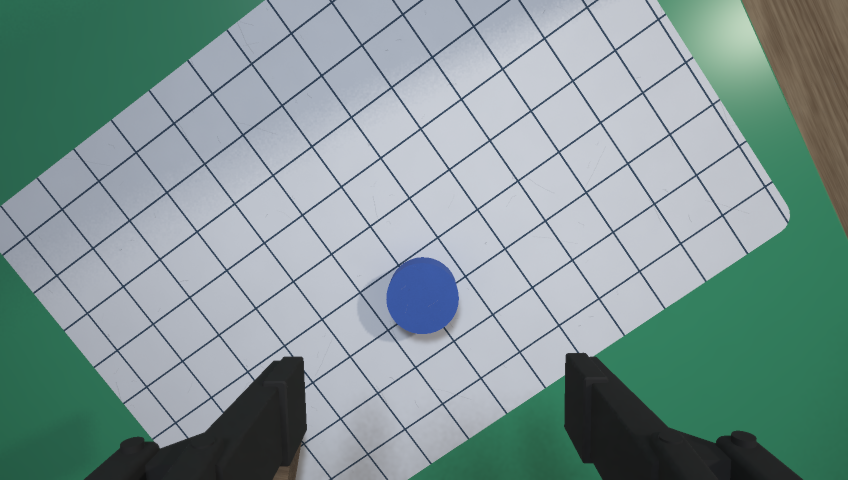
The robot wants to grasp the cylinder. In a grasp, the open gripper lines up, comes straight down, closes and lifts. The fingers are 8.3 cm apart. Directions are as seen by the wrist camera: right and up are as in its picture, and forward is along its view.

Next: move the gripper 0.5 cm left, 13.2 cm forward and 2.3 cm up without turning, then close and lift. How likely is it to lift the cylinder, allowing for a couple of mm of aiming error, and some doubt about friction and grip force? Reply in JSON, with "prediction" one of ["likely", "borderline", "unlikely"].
{"prediction": "likely"}

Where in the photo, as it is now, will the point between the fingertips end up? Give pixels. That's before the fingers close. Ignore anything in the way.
(421, 285)

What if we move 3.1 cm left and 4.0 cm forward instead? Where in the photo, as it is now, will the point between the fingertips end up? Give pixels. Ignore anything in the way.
(353, 363)

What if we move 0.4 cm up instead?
(434, 378)
